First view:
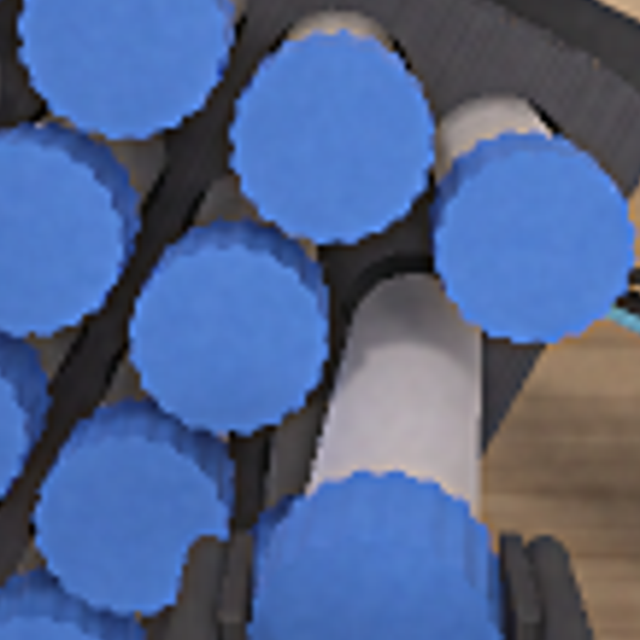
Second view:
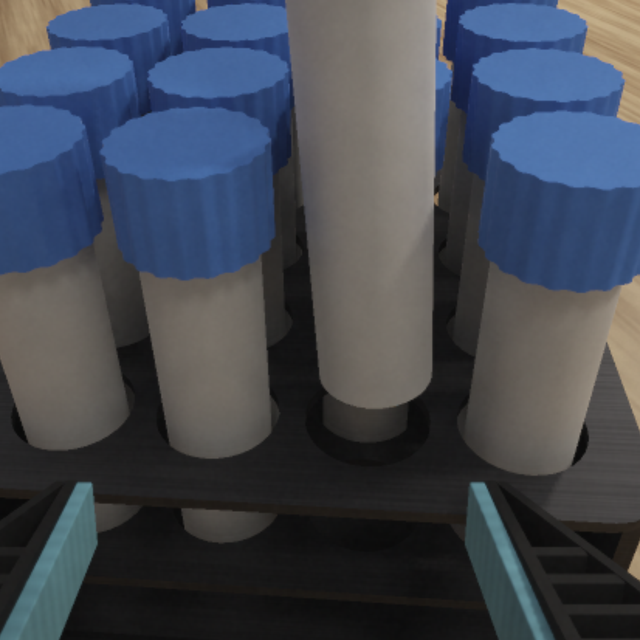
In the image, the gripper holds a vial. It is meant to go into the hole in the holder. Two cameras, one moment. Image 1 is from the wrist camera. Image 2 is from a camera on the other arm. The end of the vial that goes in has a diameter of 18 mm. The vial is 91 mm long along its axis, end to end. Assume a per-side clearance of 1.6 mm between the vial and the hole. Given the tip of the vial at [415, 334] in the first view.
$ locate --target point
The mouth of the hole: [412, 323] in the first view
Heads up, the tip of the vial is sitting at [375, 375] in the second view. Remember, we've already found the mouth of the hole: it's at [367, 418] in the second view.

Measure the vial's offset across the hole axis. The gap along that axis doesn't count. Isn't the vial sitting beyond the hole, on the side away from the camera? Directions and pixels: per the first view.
No

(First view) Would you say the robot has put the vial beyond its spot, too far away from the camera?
No

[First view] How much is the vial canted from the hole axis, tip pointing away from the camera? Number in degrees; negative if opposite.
-1

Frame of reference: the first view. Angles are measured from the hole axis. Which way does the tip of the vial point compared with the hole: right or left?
Right

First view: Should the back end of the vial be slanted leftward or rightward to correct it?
It should be slanted rightward.
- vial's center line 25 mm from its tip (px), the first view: [407, 395]
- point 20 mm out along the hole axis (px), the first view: [417, 363]
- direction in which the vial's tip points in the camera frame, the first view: [0.08, -0.28, 0.96]
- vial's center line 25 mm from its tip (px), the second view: [370, 240]
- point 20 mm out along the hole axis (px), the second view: [371, 326]
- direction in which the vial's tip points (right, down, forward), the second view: [0.09, 0.83, 0.55]
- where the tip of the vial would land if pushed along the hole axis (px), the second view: [373, 417]
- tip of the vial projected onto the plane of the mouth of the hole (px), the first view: [413, 316]
